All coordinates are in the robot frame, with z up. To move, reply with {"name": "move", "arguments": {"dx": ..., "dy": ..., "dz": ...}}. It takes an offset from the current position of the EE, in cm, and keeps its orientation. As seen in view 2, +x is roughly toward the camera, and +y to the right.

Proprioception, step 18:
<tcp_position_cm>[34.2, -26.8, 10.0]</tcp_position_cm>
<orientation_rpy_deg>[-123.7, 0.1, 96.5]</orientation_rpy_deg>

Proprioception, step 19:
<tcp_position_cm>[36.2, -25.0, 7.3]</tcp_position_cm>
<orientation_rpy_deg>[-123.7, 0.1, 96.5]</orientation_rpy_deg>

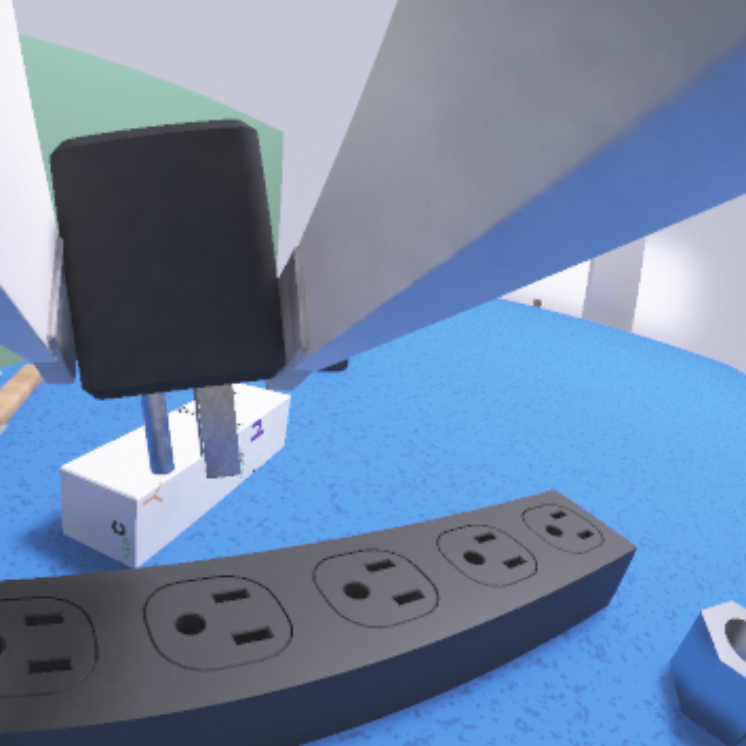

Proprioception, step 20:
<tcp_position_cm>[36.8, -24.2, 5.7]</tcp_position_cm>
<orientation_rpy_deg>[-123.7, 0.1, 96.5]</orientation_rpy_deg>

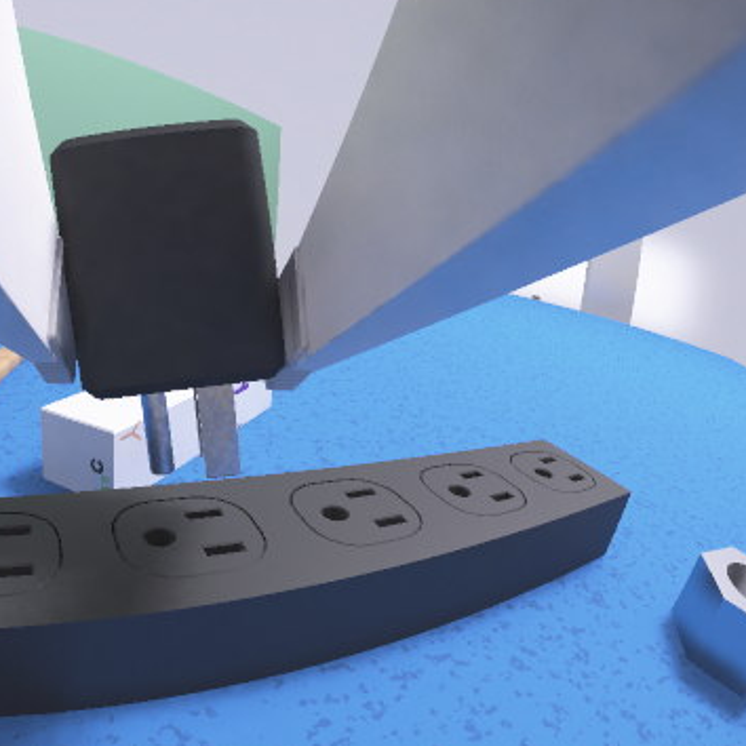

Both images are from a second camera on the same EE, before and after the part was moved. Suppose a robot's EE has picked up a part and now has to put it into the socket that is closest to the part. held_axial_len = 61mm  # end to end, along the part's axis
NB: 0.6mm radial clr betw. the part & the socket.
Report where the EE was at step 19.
[36.2, -25.0, 7.3]
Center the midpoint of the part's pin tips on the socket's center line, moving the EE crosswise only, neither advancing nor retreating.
{"name": "move", "arguments": {"dx": 0.5, "dy": 0.0, "dz": 0.0}}
